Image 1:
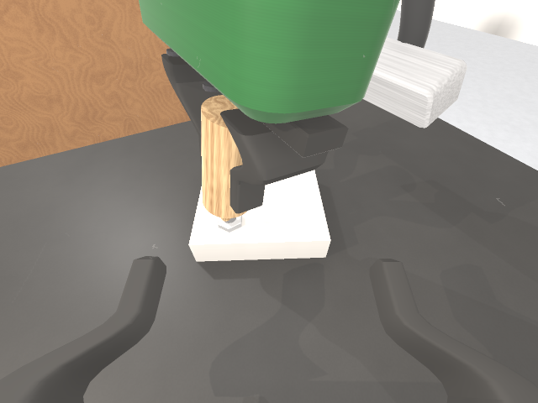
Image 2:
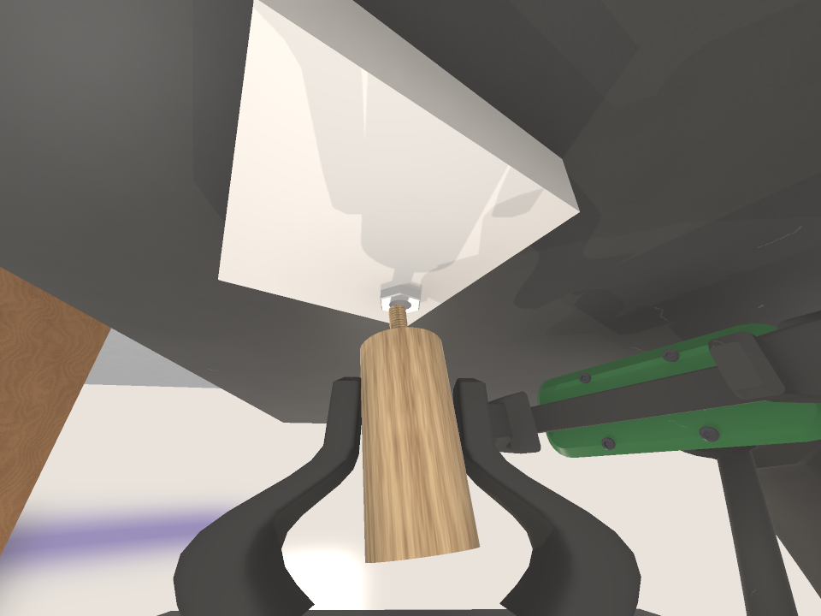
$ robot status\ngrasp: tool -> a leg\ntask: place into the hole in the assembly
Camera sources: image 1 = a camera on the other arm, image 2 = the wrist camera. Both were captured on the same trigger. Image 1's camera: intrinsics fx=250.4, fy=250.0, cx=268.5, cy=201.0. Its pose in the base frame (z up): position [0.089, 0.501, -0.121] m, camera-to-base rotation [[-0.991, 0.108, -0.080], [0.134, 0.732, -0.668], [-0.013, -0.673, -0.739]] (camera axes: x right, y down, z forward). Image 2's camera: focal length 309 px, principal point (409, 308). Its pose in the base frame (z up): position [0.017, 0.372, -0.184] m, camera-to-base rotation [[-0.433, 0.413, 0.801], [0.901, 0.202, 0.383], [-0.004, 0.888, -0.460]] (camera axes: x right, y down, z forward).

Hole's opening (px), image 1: (229, 217)
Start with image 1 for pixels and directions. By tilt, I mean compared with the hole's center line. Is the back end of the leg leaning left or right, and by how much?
Right, 11°
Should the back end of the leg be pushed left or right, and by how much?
Left, 11°
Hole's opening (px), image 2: (400, 305)
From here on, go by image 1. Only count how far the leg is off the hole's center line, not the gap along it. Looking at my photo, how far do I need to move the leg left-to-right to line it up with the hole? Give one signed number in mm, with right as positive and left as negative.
+2 mm
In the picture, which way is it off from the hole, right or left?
left
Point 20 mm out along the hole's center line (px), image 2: (399, 362)
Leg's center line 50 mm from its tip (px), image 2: (414, 472)
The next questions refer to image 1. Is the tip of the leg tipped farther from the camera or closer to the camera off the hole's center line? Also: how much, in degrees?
Farther, 3°
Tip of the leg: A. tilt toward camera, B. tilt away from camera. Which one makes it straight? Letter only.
A
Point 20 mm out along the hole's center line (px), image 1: (224, 193)
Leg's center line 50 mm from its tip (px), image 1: (231, 145)
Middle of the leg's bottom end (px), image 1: (225, 217)
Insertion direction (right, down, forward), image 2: [0.00, -0.89, 0.46]
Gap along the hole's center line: 1 mm
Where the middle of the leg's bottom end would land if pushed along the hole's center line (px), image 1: (225, 218)
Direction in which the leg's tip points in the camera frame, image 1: [-0.18, 0.66, 0.73]
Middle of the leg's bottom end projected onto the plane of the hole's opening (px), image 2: (397, 307)
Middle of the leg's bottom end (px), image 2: (397, 309)
